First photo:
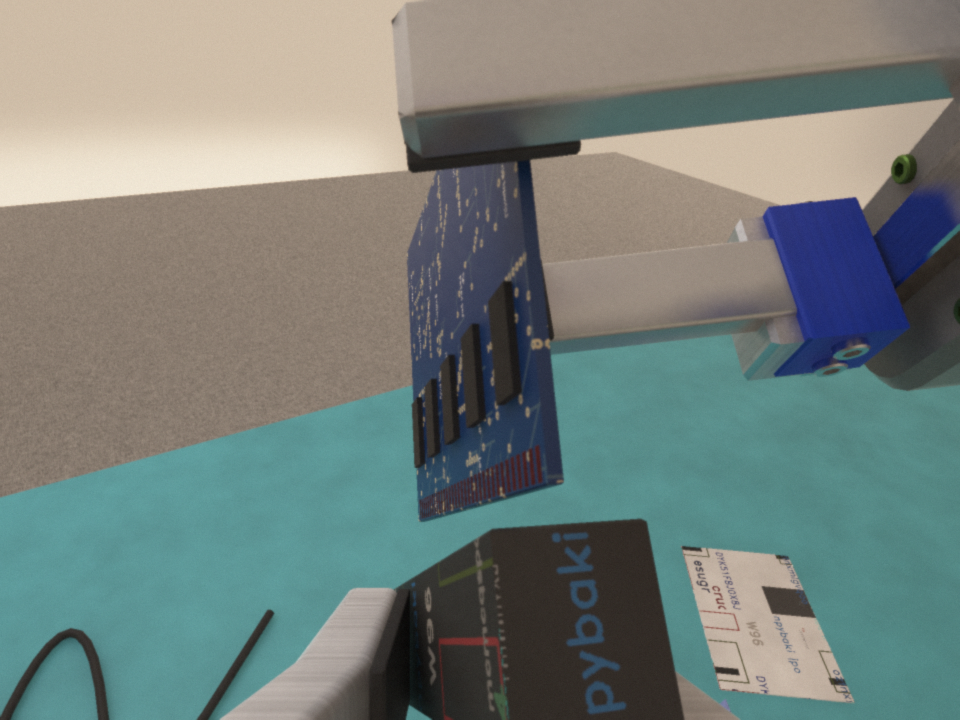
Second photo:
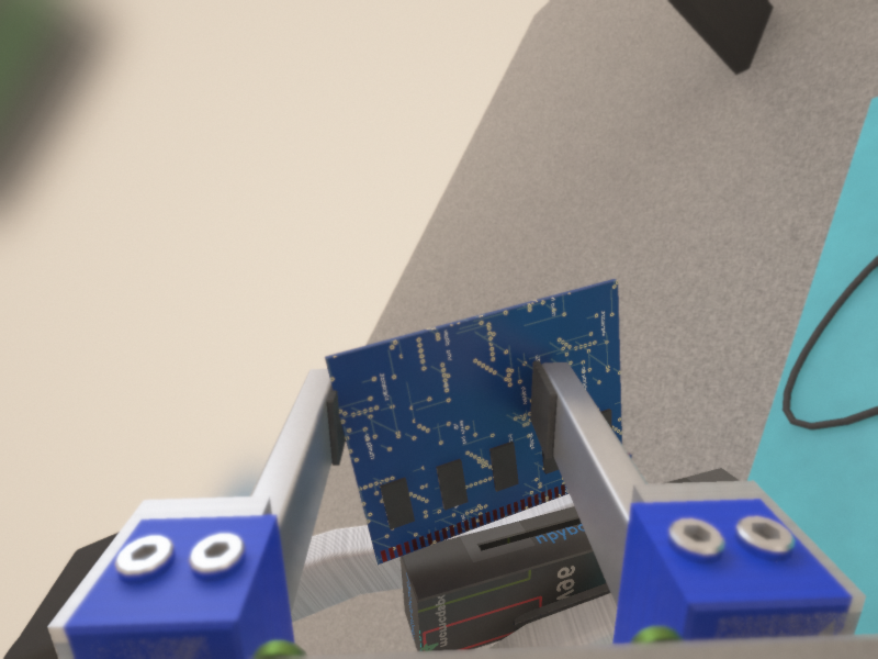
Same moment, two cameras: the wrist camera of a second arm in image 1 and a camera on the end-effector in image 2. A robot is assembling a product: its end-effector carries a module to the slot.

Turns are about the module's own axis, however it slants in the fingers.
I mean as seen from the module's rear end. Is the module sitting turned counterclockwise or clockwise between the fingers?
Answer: Counterclockwise
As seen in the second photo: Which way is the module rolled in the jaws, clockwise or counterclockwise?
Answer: Counterclockwise
